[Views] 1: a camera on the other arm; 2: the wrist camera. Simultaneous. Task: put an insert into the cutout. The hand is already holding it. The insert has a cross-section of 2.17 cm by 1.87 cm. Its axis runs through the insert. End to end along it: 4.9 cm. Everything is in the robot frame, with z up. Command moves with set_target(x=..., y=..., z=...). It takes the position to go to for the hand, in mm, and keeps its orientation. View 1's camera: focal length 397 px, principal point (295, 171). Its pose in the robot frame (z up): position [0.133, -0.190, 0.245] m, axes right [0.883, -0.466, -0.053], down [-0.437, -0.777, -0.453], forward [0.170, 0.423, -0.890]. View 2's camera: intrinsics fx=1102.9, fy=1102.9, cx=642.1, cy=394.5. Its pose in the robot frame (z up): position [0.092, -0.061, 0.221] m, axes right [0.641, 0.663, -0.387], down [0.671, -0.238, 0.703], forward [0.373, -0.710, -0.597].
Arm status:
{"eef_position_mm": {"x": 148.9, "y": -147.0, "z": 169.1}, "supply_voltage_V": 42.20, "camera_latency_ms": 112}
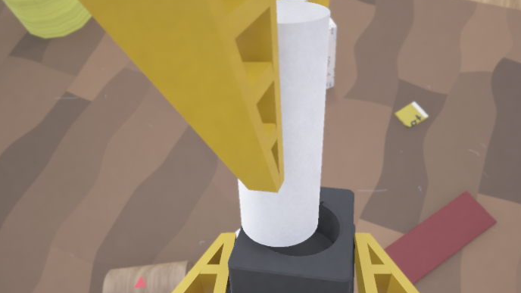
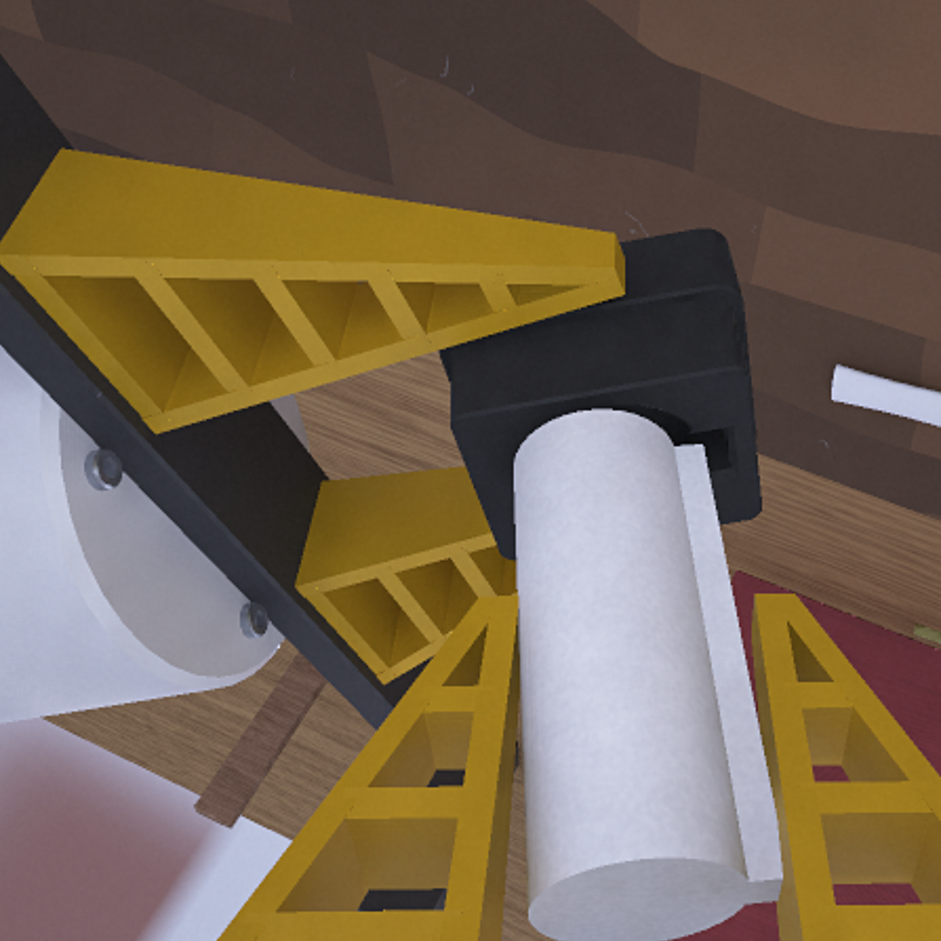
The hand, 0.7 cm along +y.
set_target(x=148.9, y=-140.0, z=169.1)
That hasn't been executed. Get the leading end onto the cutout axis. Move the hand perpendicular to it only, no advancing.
set_target(x=153.4, y=-148.0, z=168.1)
